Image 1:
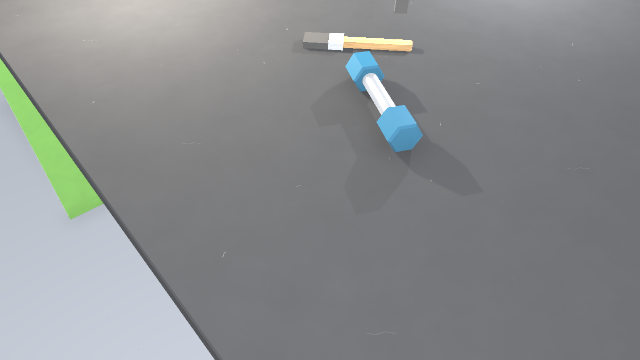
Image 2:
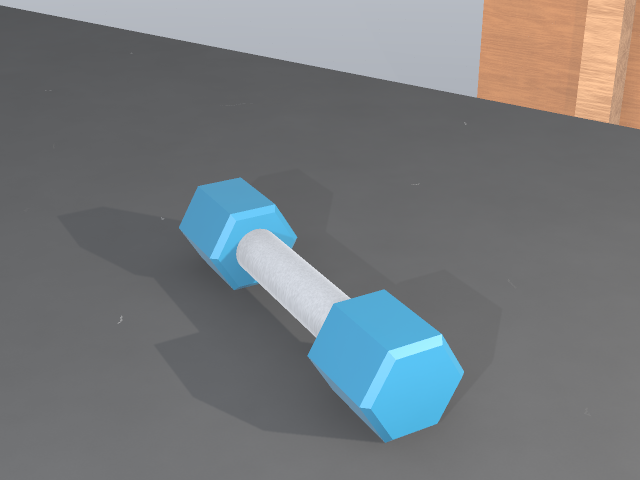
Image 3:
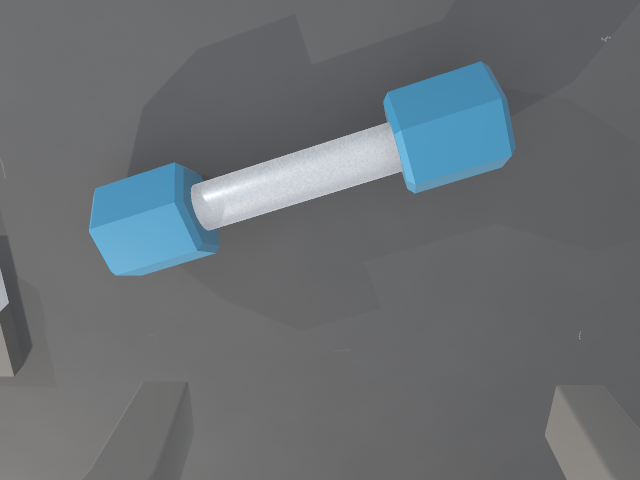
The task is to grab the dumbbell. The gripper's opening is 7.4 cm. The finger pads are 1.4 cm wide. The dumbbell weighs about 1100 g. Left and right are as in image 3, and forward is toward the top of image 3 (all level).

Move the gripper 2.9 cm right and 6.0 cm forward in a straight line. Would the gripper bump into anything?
No
